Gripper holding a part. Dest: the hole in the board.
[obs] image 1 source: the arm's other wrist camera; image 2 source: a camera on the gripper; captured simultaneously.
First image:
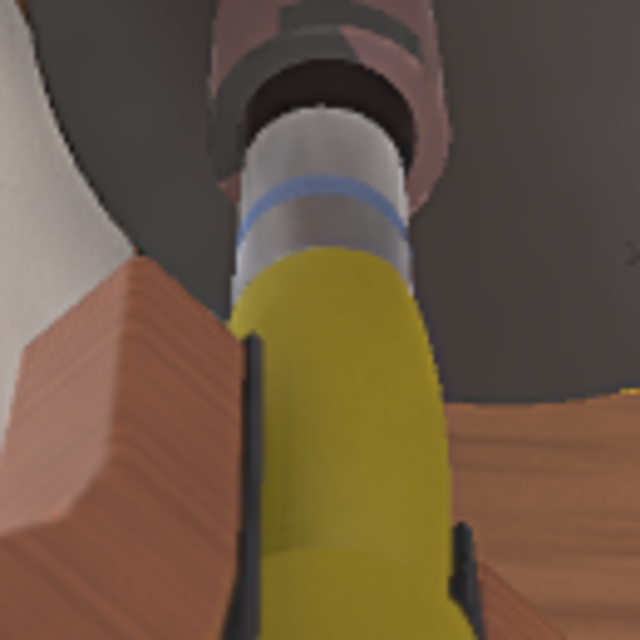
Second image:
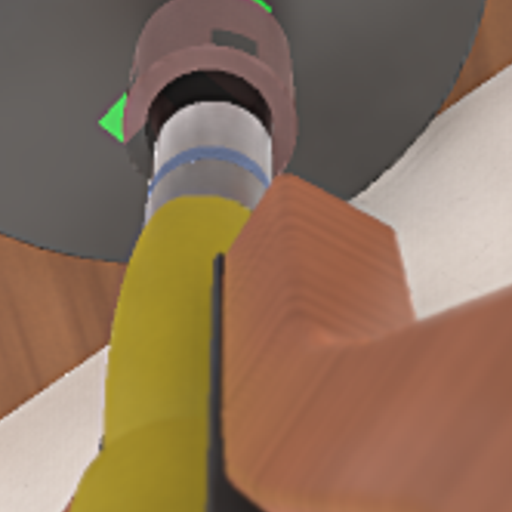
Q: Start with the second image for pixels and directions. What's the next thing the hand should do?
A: It's lined up and straight, so slide it straight in.
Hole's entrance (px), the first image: (327,139)
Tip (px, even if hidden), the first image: (322,171)
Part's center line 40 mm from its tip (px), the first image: (325,565)
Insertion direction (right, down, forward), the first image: [0.04, -0.41, 0.91]
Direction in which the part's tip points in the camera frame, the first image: [0.05, -0.40, 0.92]
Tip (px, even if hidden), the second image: (213,149)
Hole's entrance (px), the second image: (209,129)
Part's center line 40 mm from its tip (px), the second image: (199,434)
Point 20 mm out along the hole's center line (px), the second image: (204,235)
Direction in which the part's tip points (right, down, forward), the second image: [0.03, -0.32, 0.95]
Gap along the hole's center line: 3.7 mm
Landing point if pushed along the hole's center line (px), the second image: (214,132)
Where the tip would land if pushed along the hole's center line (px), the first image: (321,144)
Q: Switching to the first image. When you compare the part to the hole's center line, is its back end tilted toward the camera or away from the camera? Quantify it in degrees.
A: Toward, 0.5°
